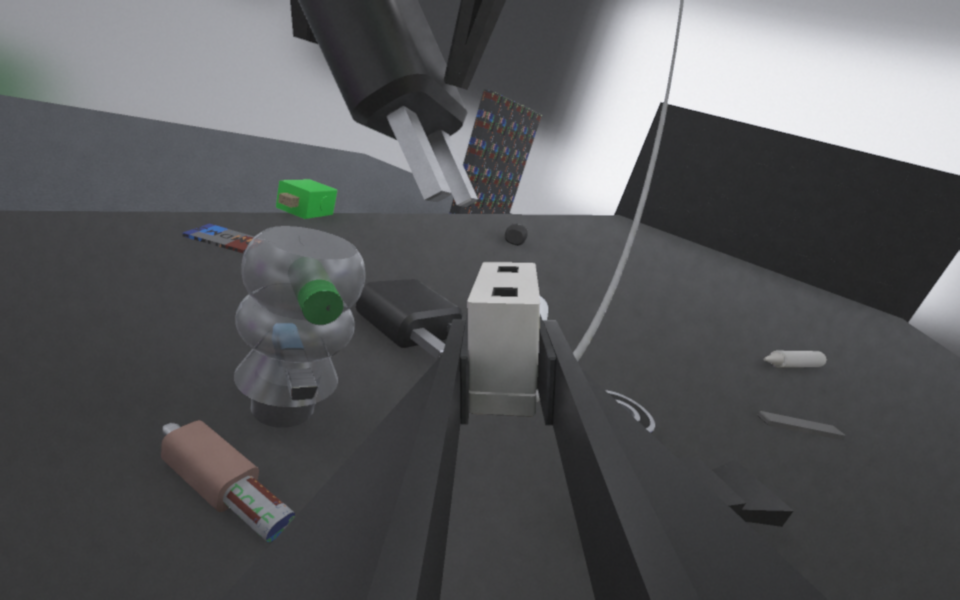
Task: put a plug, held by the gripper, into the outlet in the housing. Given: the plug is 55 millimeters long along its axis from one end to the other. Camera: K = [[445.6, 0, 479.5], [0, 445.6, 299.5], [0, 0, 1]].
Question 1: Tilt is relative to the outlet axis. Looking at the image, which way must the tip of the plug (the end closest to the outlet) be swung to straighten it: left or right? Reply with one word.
left
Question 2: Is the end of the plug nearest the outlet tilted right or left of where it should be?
right
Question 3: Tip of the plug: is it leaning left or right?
Right.
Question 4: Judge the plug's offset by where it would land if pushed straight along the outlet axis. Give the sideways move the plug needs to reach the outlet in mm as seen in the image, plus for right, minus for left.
+12.0 mm
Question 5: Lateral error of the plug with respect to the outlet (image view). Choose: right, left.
Left
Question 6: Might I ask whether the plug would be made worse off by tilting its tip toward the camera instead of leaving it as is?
Yes
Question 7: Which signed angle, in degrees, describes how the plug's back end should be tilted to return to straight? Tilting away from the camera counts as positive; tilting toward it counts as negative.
-14°
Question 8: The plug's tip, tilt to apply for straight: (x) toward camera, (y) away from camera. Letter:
y
